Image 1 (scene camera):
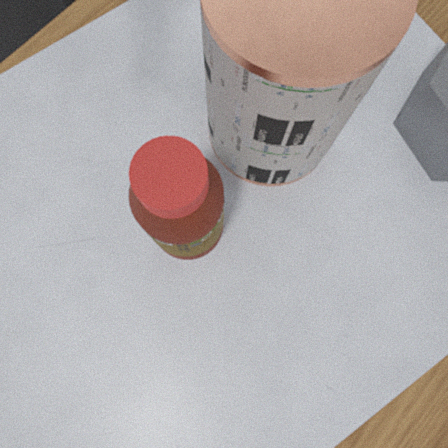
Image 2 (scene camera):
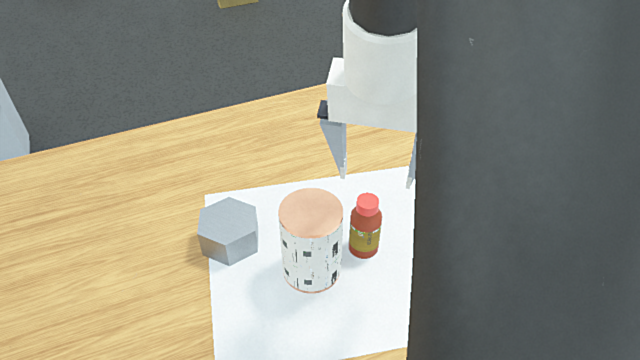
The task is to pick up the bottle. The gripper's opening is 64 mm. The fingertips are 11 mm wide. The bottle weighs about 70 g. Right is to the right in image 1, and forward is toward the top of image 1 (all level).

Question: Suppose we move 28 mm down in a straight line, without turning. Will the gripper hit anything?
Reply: No
